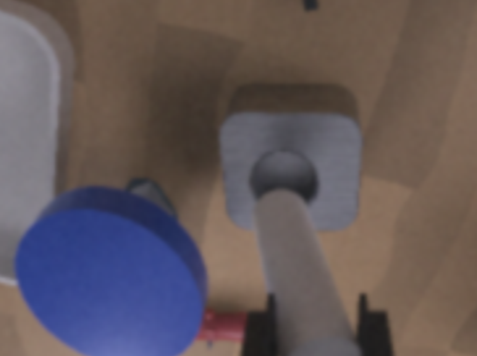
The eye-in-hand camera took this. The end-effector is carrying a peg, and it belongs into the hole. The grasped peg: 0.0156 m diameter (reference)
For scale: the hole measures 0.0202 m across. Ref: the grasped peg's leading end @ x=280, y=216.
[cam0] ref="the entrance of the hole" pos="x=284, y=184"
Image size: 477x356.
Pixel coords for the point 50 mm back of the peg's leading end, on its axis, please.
x=309, y=318
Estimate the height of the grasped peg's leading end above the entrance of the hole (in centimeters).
2.70 cm
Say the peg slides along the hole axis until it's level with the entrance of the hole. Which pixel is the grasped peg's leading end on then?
x=284, y=175
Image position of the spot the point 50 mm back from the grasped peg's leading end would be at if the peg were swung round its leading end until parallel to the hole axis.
x=269, y=327
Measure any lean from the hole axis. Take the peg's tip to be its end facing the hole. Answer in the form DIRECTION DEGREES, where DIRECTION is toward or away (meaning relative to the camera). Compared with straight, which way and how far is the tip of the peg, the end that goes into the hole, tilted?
away 3
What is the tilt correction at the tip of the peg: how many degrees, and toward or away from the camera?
3° toward the camera
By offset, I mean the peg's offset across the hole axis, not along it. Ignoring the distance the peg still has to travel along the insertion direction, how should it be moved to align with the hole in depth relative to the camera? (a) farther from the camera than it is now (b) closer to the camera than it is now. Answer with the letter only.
a
